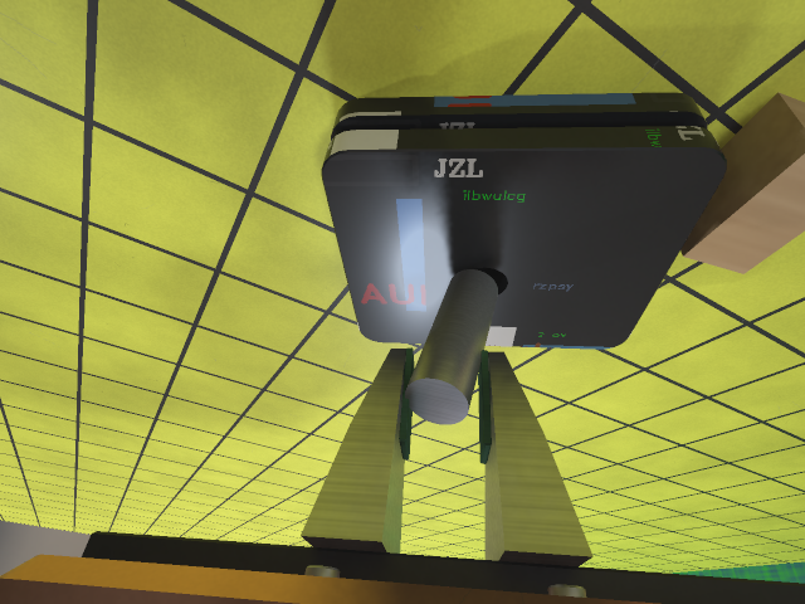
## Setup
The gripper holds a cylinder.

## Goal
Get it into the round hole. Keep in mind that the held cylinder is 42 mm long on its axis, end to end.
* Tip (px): (473,290)
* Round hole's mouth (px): (482,283)
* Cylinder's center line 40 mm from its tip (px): (438,395)
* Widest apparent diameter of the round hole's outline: 50 px
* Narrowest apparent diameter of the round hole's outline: 31 px
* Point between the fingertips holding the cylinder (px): (446,361)
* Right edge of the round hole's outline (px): (507,282)
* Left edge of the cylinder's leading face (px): (449,288)
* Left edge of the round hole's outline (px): (458,284)
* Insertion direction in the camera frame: [0.08, -0.80, 0.60]
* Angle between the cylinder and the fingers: 20.5°
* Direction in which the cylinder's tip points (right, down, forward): [0.30, -0.58, 0.76]
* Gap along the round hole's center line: 4.3 mm
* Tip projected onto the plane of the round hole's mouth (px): (473,278)
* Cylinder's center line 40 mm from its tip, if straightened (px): (475,429)
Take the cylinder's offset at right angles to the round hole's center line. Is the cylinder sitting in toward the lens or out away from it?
in
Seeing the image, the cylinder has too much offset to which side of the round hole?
The left
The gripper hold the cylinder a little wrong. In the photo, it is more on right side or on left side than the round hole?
Left side
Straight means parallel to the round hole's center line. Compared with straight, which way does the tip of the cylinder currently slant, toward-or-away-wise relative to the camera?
Away from the camera
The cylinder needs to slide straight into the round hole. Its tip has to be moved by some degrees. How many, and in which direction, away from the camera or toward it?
17.5 degrees, toward the camera.
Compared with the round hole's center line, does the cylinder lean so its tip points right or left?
Right
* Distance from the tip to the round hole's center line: 3.6 mm
